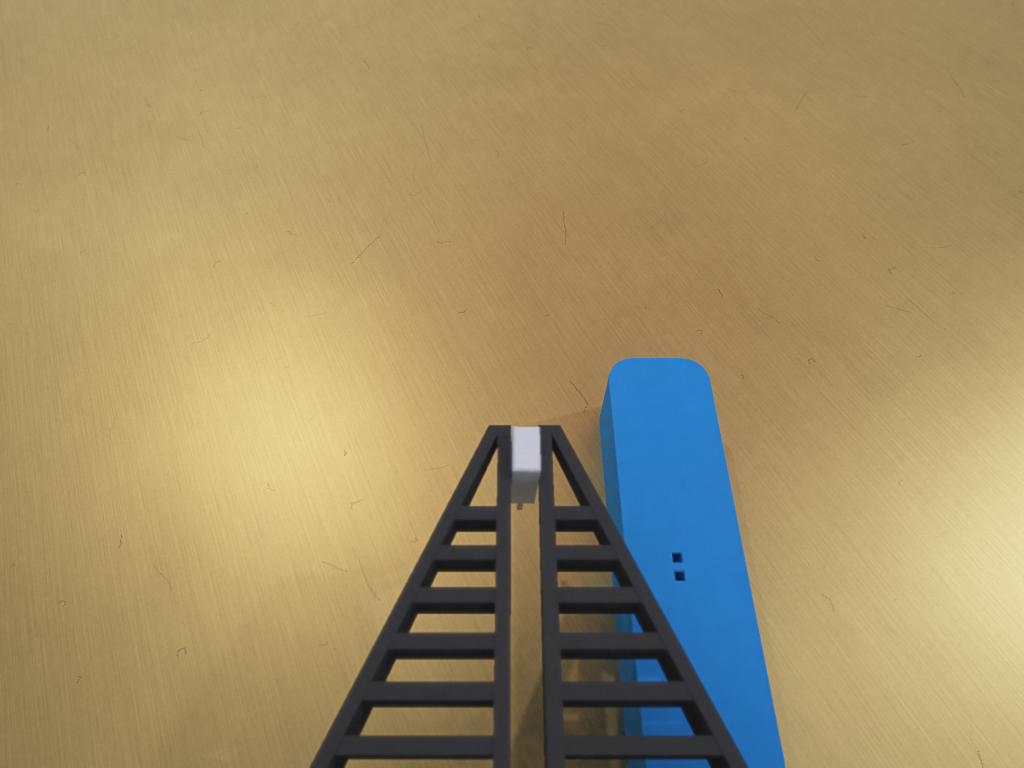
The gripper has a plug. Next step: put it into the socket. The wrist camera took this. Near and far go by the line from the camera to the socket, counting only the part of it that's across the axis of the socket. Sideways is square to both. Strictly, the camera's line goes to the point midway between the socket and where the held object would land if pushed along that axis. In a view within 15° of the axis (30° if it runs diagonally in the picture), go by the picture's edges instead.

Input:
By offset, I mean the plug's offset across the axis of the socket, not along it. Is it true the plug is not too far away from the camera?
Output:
No
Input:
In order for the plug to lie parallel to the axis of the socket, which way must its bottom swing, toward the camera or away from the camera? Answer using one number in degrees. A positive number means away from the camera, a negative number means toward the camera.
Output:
0
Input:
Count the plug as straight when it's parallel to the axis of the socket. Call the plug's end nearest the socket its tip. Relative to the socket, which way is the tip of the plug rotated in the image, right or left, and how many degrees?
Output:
Left, 3 degrees
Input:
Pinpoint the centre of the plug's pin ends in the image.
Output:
[519, 498]
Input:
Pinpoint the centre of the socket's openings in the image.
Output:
[678, 566]
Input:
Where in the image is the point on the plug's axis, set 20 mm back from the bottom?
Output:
[525, 452]
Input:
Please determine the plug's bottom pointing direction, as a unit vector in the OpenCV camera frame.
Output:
[-0.04, 0.53, 0.85]
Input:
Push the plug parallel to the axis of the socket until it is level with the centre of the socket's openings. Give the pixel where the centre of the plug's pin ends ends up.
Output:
[519, 504]
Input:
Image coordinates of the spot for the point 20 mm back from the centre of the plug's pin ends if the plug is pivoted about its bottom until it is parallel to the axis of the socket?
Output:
[520, 450]
